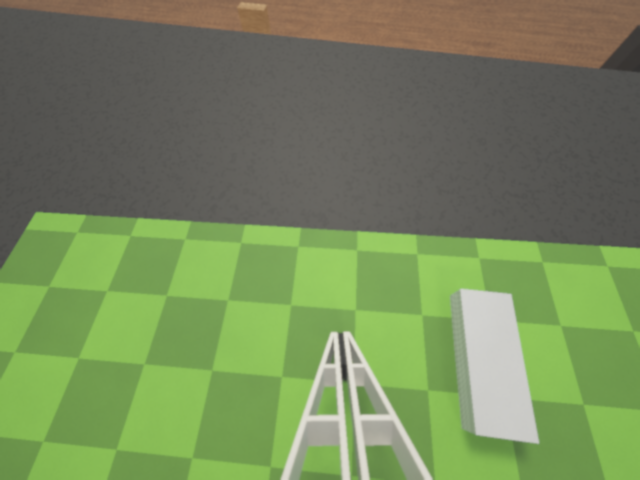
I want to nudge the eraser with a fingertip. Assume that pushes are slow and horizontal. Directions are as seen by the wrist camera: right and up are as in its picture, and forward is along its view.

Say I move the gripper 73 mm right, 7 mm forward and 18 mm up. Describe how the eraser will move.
It slides, and turns clockwise by about 40° (seen from above).
